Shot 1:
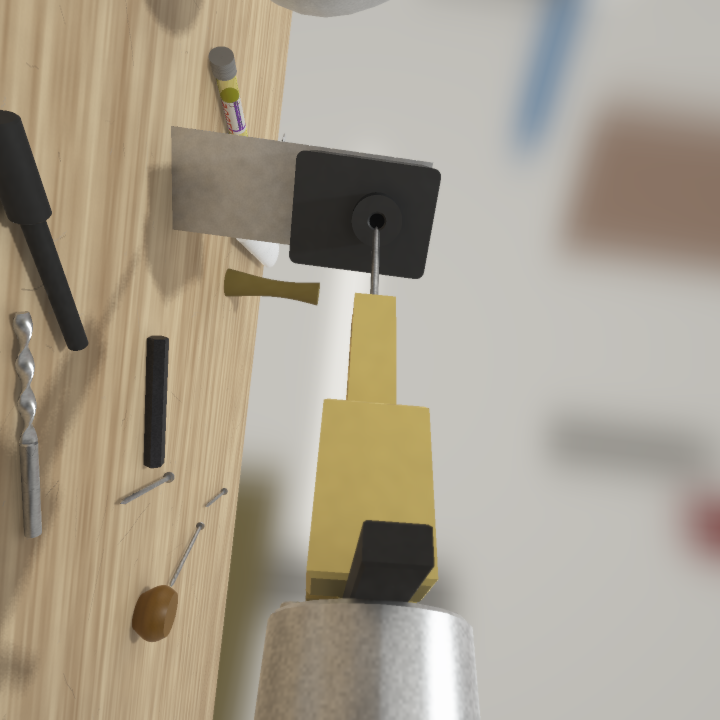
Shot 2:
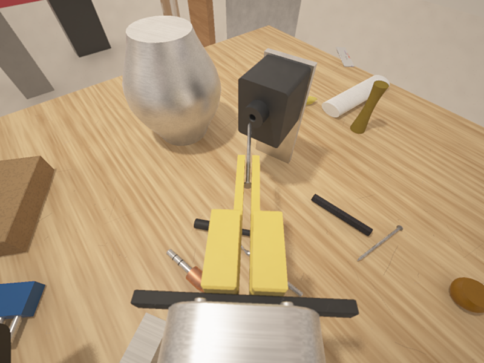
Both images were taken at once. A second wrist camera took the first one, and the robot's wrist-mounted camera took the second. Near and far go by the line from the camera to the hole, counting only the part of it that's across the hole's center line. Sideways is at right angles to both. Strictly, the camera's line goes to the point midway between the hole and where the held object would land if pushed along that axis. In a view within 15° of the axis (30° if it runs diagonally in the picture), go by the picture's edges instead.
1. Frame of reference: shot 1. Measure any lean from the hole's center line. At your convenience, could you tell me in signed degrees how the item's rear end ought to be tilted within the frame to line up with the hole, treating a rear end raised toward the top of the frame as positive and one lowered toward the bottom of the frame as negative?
+29.3°
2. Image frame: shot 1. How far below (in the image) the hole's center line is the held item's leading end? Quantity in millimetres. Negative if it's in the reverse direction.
+1.2
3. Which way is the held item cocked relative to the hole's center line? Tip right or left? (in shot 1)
right
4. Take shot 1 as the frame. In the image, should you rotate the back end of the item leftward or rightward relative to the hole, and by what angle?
Rightward, 1.7°
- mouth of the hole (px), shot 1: [376, 221]
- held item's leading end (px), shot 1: [376, 226]
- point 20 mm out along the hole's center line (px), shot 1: [377, 229]
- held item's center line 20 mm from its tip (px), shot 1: [375, 263]
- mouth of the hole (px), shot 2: [252, 117]
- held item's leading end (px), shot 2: [249, 122]
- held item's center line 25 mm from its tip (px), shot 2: [249, 144]
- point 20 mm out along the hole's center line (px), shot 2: [238, 132]
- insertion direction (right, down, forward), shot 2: [0.53, -0.68, 0.51]
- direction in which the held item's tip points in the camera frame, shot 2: [0.04, -0.79, 0.61]
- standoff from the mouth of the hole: 5.8 mm
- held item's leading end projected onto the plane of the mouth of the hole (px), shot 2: [253, 118]
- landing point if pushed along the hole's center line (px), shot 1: [376, 224]
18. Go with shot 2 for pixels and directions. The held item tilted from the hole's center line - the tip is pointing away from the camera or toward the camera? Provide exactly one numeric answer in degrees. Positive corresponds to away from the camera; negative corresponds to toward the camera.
+17.8
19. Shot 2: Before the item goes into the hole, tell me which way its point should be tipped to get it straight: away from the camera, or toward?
Toward
